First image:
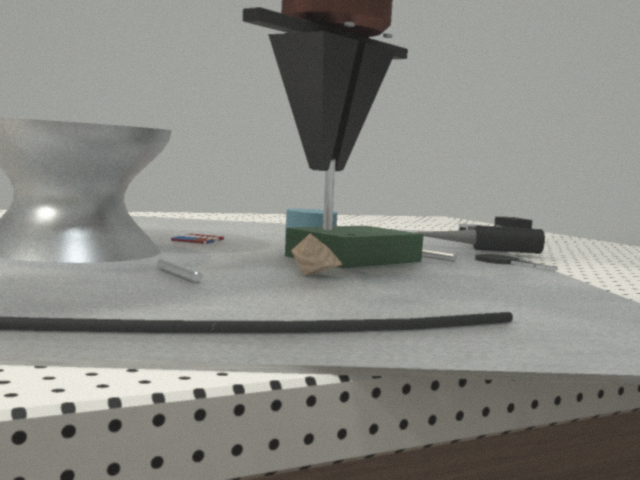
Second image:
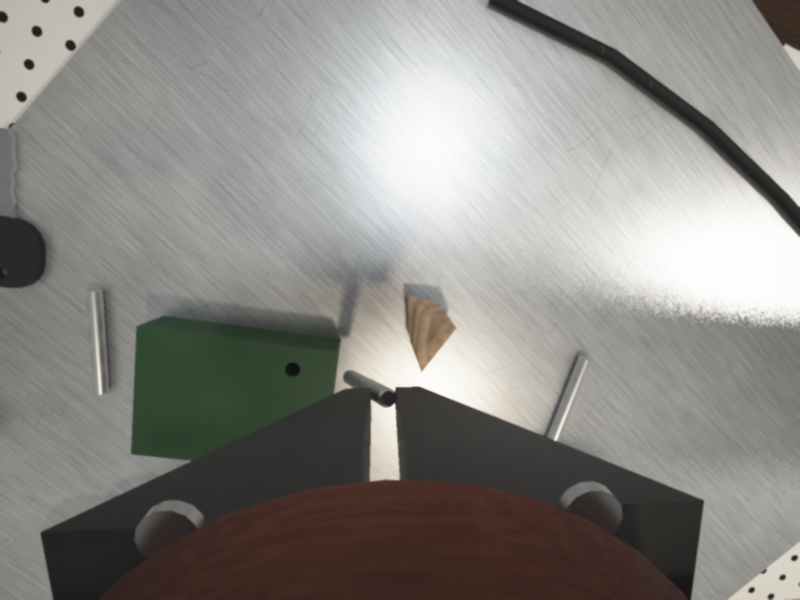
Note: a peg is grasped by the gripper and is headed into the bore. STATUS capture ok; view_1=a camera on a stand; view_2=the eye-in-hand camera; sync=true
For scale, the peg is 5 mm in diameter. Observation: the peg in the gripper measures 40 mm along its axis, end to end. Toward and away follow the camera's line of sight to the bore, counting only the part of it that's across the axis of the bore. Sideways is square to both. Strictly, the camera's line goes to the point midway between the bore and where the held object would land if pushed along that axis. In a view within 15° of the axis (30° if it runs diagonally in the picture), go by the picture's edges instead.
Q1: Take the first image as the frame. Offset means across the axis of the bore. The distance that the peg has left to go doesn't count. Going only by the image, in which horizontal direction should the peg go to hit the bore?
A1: Rightward
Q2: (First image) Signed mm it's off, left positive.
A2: 13.2 mm
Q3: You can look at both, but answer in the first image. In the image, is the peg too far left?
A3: Yes
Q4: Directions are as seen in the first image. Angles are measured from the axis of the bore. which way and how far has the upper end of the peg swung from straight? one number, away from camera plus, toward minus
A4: -22°
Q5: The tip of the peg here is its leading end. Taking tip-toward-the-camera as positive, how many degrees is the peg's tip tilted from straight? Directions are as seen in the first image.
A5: -22 degrees
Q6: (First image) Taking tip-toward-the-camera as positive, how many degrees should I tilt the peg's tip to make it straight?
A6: 22 degrees
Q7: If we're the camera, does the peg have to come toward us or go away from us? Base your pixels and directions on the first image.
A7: away from us
